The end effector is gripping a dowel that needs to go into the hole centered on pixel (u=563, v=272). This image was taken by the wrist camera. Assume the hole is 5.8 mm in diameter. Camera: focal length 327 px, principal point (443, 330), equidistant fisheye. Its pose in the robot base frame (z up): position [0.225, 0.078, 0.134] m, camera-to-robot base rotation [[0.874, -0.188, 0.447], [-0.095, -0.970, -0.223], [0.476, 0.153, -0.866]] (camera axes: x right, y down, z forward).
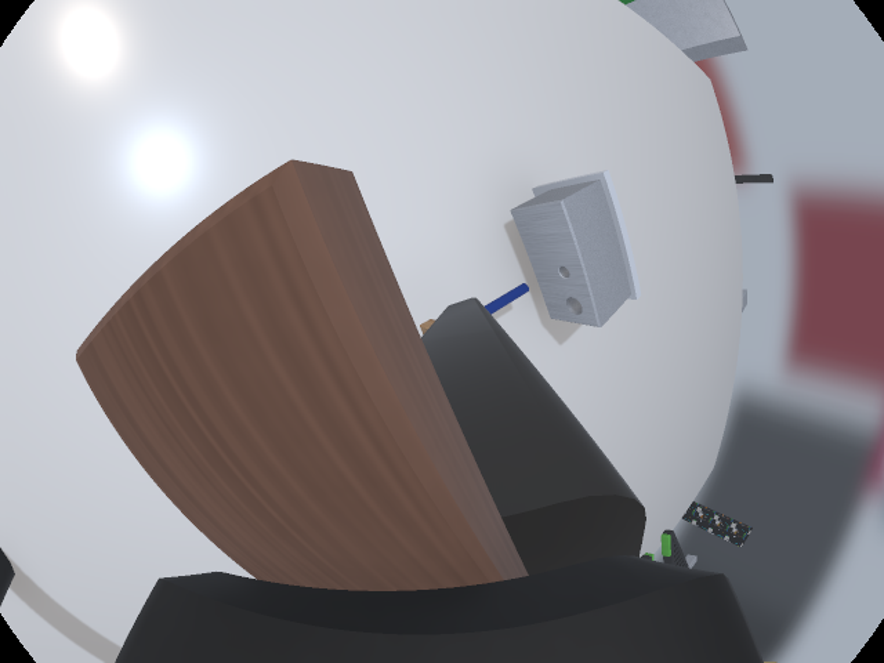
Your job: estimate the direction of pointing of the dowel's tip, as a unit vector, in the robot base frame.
[0.96, 0.29, -0.03]
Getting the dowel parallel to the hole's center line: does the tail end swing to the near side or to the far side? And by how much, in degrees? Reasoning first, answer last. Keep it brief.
Tip at (525, 287)
20 mm back along its center line: (493, 307)
If it were straight, that would be at (493, 310)
The difference has a component of 1.6 px to the near side
At about 1.14 px/mm, that's 1.6 / 1.14 = 1.4 mm
Its tail end leans asin(1.4 / 20) = 4° that way, so its tip points to the far side
Final answer: 4° to the far side
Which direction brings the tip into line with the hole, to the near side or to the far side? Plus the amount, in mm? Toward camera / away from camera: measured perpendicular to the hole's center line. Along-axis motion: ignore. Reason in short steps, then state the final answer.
Tip at (525, 287), hole at (563, 272)
Gap along the axis ≈ 18.0 mm
Pushed straight in, it lands at (549, 269)
Its miss has a component of 9.4 px to the far side
Scale that way ≈ 1.38 px/mm
Offset = 9.4 / 1.38 = 6.8 mm
Final answer: 6.8 mm to the near side
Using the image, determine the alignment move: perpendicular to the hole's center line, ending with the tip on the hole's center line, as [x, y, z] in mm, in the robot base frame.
[0.5, -1.3, 8.4]
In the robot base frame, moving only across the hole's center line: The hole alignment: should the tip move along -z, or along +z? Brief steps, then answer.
Move toward the bottom of the picture ≈ 5.1 mm, along [0.34, -0.82, 0.46]
Move to the far side ≈ -6.8 mm, along [0.18, -0.42, -0.89]
z: 5.1 × 0.46 + -6.8 × -0.89 = 8.4 mm
Final answer: +z
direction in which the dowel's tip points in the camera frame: [0.79, -0.47, 0.39]
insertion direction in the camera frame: [0.77, -0.54, 0.33]
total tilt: 6°
